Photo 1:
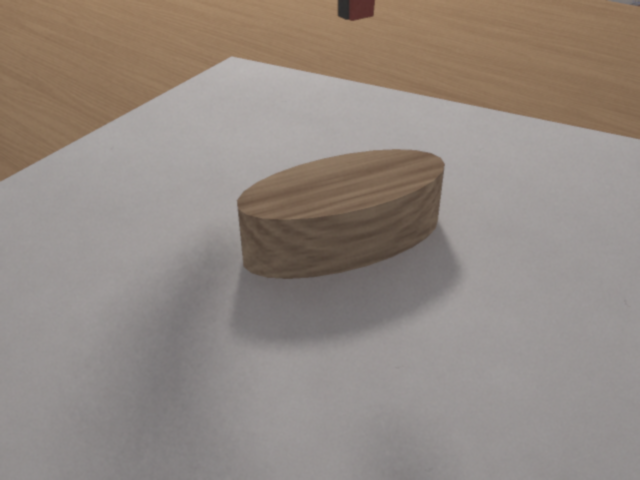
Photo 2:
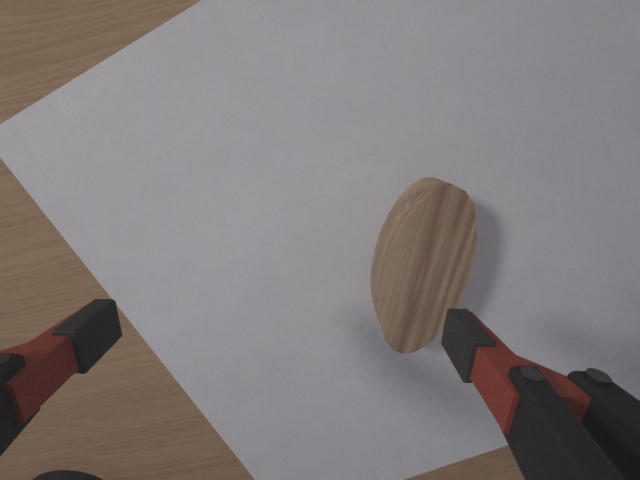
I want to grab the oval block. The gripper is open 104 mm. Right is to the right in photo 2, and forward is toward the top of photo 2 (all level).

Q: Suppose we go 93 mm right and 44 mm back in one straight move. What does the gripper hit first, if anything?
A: Nothing
